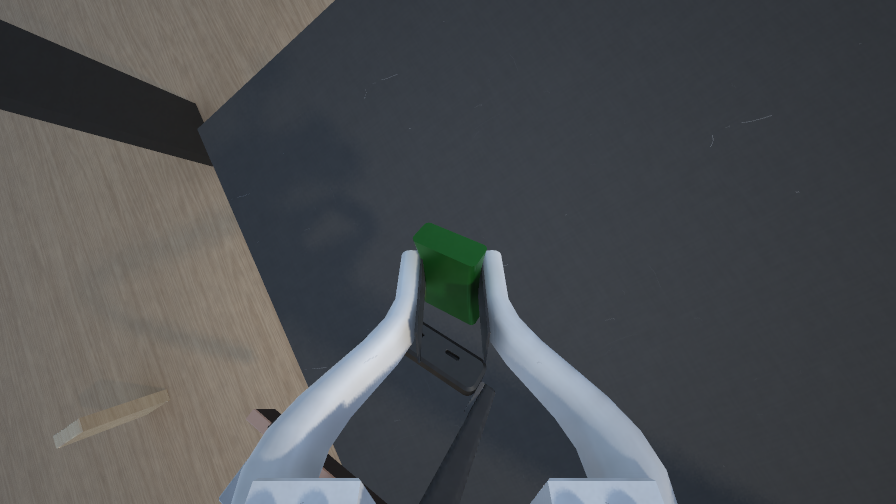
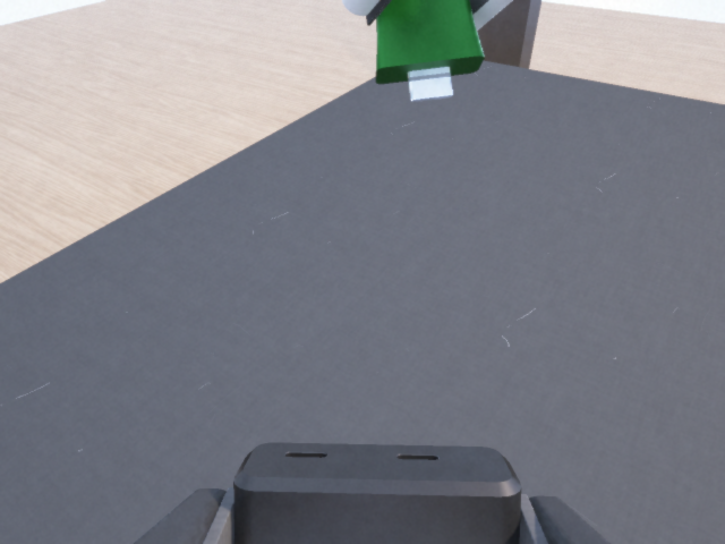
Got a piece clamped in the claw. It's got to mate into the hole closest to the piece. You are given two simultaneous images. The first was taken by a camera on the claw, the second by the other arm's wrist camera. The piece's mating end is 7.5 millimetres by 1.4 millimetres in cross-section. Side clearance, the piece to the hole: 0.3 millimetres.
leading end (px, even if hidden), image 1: (453, 311)
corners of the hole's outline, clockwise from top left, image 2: (397, 454), (437, 454), (439, 459), (397, 458)
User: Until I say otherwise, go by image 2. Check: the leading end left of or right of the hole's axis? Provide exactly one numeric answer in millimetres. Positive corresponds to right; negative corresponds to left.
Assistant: 1.4
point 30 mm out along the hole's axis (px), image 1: (453, 337)
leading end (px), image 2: (431, 98)
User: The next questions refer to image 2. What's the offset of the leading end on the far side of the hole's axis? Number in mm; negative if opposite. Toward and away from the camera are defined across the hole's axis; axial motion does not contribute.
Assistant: -2.2
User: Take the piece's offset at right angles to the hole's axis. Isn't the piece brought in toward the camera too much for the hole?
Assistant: Yes
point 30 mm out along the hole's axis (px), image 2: (420, 304)
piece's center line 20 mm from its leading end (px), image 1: (451, 276)
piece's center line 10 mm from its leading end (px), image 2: (425, 43)
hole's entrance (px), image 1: (452, 355)
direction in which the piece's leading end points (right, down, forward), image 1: [0.05, 0.64, 0.77]
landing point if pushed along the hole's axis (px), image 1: (451, 360)
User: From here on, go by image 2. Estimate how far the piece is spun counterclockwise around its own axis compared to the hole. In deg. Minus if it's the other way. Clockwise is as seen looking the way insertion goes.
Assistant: 1
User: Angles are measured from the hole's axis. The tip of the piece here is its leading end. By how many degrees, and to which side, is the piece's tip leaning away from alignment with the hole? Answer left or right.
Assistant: 8 degrees, right
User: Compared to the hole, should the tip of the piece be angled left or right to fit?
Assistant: Left.
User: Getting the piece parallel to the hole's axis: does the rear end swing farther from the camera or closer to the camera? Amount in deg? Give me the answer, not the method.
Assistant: 5° closer
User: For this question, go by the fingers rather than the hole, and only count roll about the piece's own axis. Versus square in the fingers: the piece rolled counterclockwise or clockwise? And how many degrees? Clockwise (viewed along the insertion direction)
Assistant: 32° clockwise
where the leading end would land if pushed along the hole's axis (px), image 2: (424, 462)
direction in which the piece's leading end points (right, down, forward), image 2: [0.12, 0.99, -0.01]
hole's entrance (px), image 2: (417, 456)
